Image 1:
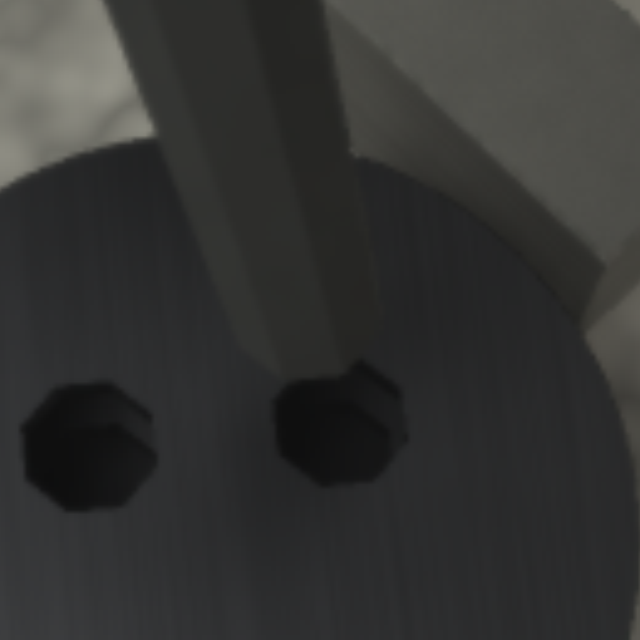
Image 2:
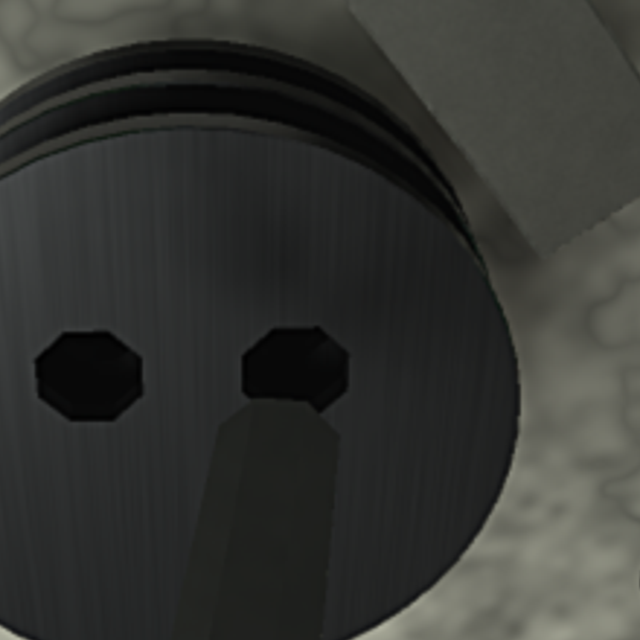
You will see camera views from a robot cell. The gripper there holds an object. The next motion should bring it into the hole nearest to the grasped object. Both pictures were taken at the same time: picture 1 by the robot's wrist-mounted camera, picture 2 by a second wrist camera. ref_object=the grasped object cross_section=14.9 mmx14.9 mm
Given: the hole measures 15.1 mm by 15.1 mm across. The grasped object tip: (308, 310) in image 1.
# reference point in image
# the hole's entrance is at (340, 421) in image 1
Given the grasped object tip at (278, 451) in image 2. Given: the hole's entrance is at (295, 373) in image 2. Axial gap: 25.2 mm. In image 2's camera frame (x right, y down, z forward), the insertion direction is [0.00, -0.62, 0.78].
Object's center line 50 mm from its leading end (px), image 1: (237, 68)
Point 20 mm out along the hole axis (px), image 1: (348, 365)
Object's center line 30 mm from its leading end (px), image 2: (254, 602)
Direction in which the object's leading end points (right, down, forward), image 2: [0.14, -0.57, 0.81]
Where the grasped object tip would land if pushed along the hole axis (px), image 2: (267, 345)
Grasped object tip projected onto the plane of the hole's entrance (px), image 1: (301, 386)
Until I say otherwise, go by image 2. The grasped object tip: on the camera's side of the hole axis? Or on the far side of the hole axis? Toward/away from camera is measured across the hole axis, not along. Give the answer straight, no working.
Camera's side
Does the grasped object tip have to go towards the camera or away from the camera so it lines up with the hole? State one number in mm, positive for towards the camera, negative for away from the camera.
-5
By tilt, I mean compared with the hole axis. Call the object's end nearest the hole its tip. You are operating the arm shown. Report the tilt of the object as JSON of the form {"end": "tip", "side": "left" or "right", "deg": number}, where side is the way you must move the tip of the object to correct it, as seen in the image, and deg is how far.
{"end": "tip", "side": "left", "deg": 7}
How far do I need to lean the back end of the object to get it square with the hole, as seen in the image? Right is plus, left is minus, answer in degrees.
7°
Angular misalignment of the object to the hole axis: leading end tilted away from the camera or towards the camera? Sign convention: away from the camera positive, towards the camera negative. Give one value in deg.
4
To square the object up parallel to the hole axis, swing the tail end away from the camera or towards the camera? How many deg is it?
Away, 4°
